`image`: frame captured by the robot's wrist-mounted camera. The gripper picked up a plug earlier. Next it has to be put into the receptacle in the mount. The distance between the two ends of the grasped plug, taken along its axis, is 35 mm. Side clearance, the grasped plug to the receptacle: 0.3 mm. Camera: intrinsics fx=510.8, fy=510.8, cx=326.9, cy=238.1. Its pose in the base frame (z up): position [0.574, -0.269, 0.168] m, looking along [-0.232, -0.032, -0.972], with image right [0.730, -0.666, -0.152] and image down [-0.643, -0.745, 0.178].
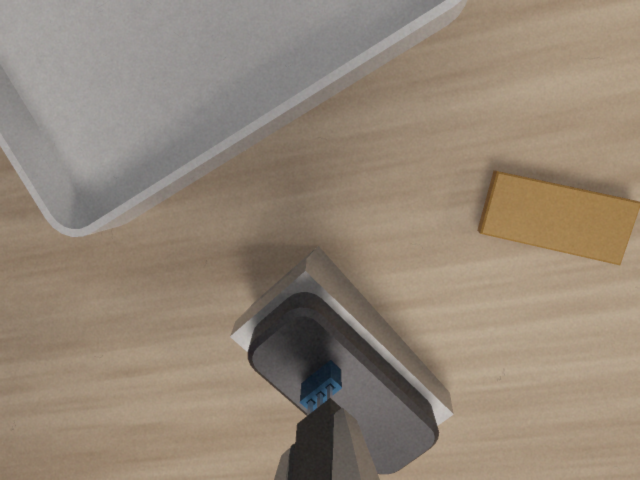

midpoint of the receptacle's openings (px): [320, 395]
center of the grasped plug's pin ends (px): [320, 395]
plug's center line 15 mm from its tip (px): [319, 434]
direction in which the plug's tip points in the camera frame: [0.00, -0.34, 0.94]

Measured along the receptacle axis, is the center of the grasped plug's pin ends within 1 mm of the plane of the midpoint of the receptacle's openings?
yes
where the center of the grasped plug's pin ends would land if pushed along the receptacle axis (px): [320, 394]

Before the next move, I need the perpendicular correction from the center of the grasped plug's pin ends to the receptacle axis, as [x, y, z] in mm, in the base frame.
[0.0, -0.2, 0.0]

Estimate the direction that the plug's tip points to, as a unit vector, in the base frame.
[0.00, 0.22, -0.98]

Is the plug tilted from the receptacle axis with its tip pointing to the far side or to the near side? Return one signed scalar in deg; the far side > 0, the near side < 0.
0
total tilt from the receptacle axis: 0°
